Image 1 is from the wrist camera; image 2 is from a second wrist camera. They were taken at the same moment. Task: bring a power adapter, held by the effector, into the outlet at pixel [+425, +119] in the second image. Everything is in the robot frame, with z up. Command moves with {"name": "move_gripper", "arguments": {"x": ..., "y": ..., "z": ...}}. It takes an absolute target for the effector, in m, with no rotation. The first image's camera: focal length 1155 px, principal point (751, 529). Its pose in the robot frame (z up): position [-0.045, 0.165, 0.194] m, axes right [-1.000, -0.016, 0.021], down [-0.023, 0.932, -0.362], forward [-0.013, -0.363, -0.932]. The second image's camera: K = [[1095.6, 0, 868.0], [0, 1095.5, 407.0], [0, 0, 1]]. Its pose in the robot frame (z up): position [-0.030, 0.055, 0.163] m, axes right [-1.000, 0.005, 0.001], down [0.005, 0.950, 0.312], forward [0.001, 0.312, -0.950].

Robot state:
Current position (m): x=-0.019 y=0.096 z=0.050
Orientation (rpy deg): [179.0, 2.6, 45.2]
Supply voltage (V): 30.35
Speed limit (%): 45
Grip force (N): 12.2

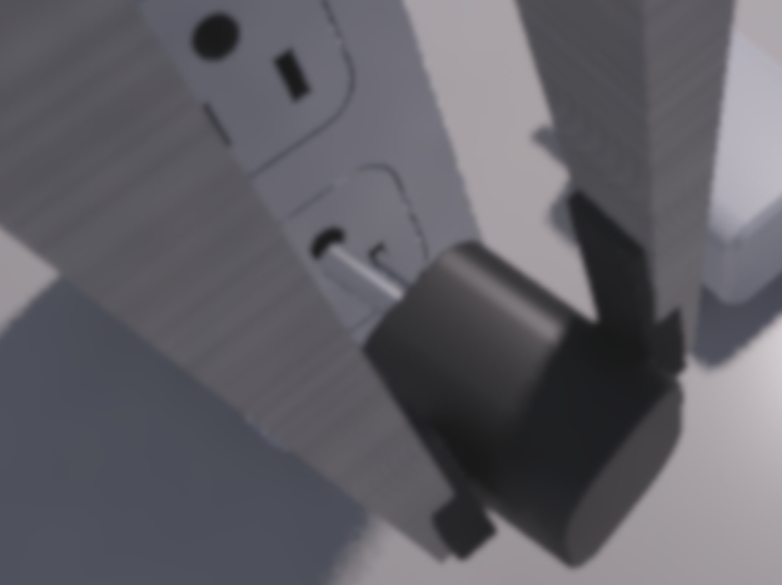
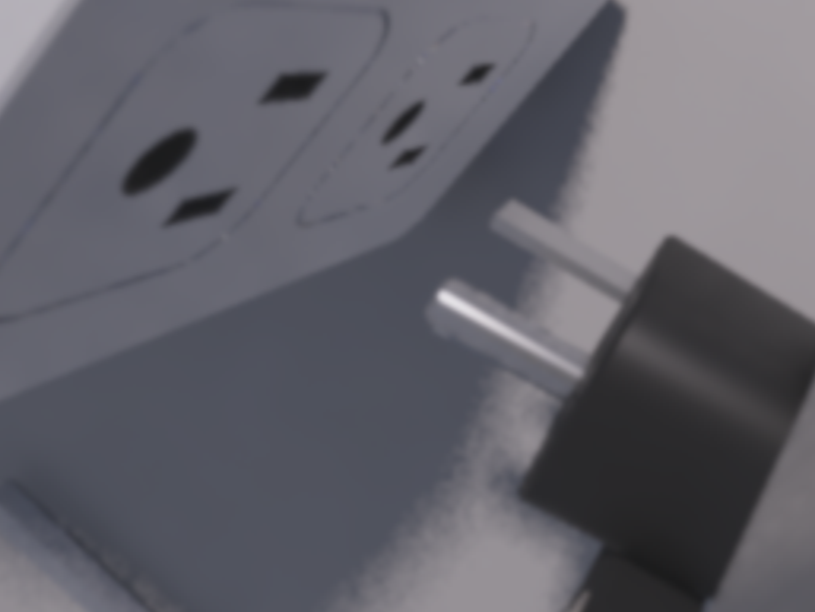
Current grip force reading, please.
12.2 N
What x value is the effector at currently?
-0.019
